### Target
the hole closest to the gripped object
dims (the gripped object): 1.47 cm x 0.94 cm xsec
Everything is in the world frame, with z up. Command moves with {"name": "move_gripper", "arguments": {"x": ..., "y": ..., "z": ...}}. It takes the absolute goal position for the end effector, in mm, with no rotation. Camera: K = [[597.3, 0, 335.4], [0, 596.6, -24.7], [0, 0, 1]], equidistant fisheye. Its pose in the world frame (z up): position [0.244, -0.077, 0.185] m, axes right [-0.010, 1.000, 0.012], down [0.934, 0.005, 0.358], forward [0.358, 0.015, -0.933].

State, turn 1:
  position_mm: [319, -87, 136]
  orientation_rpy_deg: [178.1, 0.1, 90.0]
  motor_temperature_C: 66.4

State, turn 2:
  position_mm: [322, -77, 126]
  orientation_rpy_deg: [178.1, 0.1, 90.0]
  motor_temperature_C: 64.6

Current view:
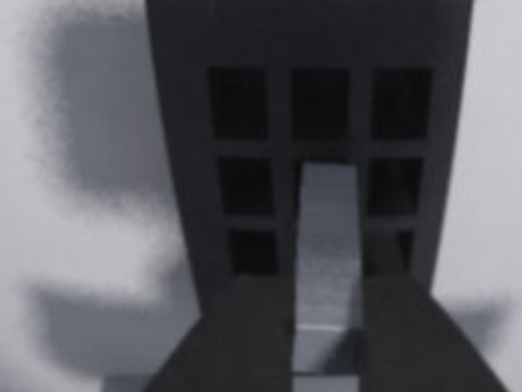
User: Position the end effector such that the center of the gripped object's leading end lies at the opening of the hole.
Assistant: {"name": "move_gripper", "arguments": {"x": 324, "y": -78, "z": 123}}
